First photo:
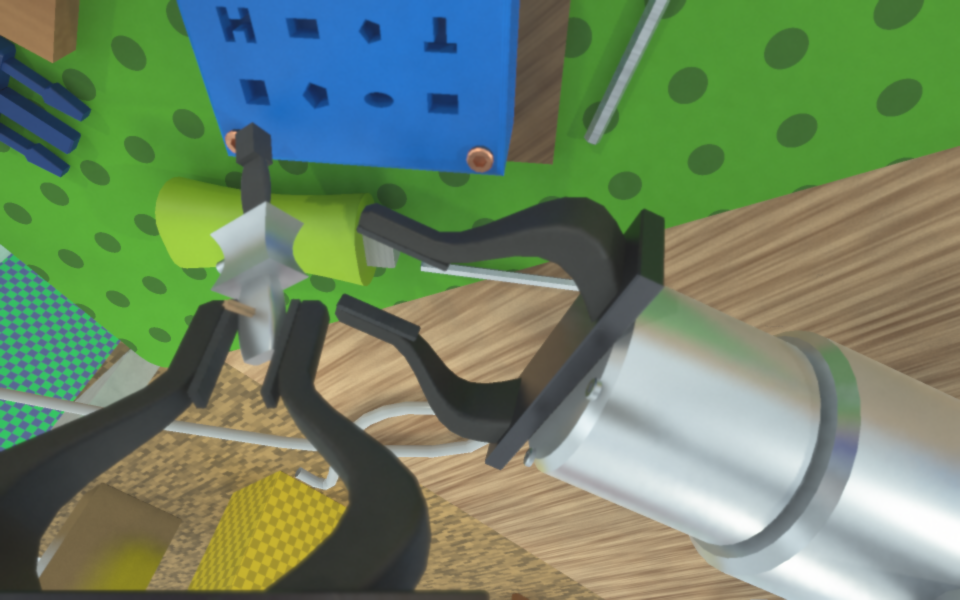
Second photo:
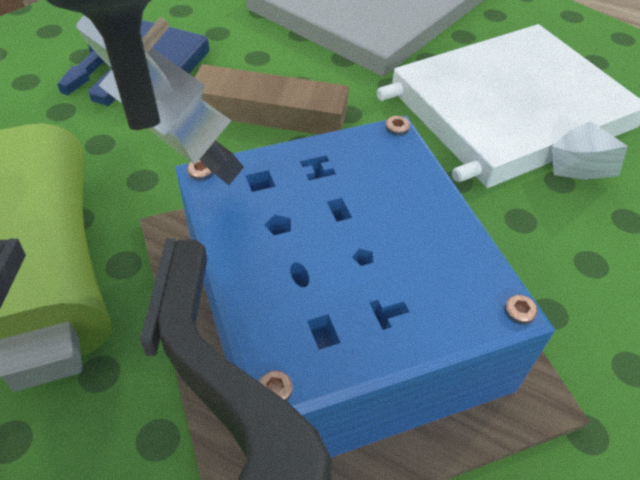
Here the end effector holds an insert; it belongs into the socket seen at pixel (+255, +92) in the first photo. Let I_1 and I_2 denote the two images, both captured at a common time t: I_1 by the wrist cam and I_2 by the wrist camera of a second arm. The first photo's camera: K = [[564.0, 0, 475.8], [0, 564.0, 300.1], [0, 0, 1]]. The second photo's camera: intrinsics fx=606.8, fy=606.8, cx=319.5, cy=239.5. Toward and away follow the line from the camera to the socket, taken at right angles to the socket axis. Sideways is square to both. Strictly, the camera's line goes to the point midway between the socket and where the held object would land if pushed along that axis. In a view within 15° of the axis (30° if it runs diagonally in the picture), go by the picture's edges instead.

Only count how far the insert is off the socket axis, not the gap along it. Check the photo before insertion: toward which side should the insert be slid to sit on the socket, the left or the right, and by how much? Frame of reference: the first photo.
The left, 5.4 mm

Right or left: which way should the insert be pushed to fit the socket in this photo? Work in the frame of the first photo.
It should be pushed to the left.

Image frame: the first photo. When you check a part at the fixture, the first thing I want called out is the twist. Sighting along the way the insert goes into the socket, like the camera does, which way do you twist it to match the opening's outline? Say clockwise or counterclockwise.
clockwise

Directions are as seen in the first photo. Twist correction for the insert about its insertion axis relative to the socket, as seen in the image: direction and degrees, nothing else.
clockwise 29°

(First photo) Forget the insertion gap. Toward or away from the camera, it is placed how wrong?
Too far away from the camera

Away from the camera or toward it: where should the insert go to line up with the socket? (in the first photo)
Toward it

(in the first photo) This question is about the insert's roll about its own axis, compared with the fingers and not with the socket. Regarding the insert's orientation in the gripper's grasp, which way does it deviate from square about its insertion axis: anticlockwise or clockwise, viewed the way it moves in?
Anticlockwise

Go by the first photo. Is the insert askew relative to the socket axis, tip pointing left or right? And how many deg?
left, 28 deg
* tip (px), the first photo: [253, 133]
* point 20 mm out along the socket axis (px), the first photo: [214, 133]
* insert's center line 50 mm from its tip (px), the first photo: [262, 327]
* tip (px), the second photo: [228, 170]
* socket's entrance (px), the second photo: [260, 181]
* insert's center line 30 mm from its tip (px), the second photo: [175, 112]
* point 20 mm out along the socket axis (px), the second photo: [256, 114]
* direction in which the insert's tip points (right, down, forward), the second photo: [0.18, 0.24, 0.95]
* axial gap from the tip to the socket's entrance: 0.0057 m
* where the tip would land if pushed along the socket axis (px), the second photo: [230, 187]
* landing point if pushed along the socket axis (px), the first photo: [263, 122]

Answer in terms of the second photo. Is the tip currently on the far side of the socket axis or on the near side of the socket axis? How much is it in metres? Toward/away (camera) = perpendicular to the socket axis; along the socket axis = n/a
near side, 0.0014 m

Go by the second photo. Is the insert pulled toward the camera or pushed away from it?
pulled
